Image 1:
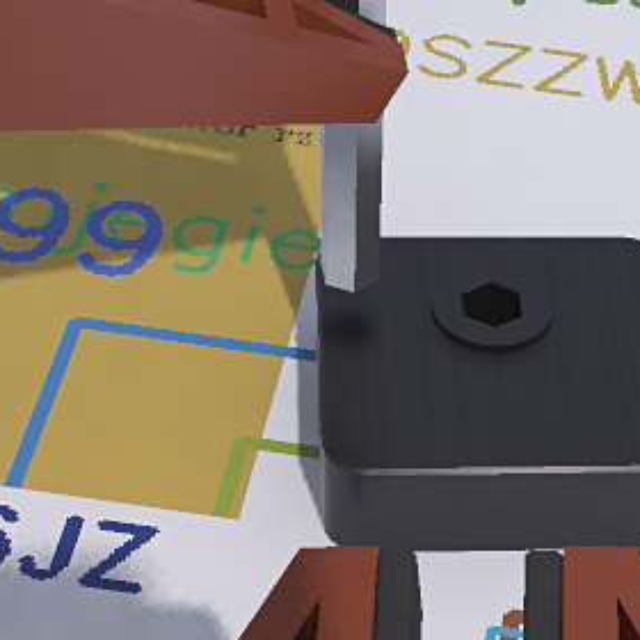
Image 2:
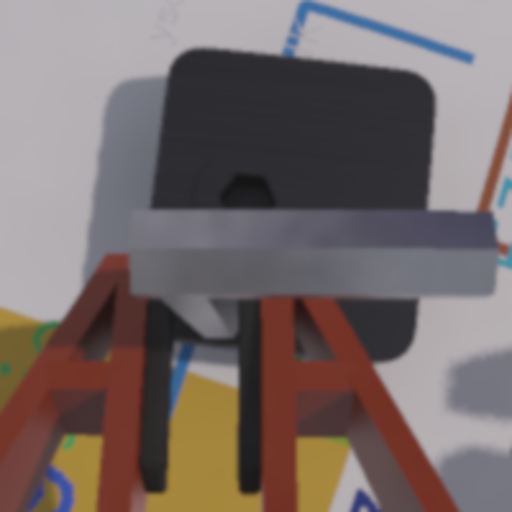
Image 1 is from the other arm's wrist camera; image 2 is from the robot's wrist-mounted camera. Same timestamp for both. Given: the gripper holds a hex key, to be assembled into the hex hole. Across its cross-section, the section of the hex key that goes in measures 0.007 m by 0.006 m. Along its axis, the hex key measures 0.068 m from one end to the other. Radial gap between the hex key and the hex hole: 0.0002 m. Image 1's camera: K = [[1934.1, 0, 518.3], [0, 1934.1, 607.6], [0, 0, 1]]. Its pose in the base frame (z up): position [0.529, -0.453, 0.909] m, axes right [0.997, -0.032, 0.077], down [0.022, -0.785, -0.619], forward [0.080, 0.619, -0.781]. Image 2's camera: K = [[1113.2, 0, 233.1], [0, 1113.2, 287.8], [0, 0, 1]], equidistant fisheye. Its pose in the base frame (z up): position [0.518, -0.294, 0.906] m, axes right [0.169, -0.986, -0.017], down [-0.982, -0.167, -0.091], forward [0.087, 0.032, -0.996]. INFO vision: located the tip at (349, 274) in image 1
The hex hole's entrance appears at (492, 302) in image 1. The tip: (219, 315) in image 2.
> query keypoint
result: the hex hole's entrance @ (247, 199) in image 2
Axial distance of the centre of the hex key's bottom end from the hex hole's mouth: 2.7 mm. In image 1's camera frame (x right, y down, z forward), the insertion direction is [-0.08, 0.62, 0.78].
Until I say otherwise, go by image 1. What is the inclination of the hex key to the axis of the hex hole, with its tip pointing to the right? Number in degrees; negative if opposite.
0
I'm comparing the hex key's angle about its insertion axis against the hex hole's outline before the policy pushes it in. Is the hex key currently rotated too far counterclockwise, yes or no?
Yes.
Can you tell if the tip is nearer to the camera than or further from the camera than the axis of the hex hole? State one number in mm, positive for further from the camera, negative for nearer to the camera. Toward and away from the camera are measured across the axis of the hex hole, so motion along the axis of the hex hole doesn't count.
0
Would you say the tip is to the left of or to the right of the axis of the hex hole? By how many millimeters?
Left, 16 mm
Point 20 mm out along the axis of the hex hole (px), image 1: (505, 161)
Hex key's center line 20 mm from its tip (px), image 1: (351, 127)
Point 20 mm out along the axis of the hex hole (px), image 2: (246, 169)
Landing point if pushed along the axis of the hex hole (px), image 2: (220, 316)
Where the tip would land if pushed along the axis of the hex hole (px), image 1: (349, 292)
